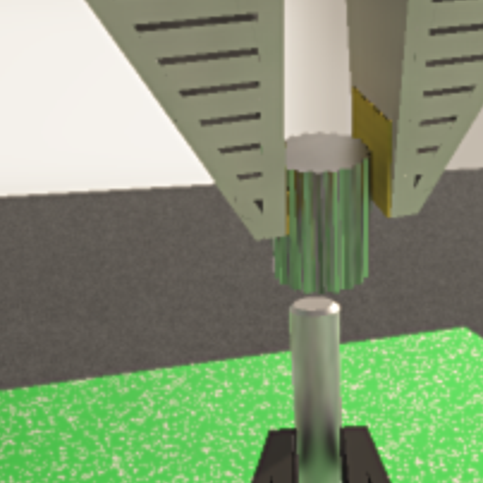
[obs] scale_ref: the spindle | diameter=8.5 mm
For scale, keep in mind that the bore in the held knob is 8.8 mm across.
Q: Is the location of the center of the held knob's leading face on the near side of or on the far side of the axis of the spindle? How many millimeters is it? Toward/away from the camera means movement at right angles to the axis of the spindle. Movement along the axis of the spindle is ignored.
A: far side, 0.7 mm
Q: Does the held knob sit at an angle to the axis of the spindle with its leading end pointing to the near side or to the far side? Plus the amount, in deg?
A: far side, 13°
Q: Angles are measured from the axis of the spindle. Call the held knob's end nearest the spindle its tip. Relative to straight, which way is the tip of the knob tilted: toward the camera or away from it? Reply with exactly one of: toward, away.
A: away
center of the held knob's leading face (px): [322, 269]
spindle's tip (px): [313, 303]
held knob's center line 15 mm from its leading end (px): [319, 186]
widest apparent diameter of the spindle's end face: 40 px
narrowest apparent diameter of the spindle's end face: 13 px
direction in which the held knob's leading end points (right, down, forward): [0.01, 0.84, 0.54]
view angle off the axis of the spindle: 71°
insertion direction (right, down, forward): [0.02, 0.94, 0.34]
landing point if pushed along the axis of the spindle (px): [323, 302]
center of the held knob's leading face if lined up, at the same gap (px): [312, 270]
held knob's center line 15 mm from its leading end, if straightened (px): [319, 180]
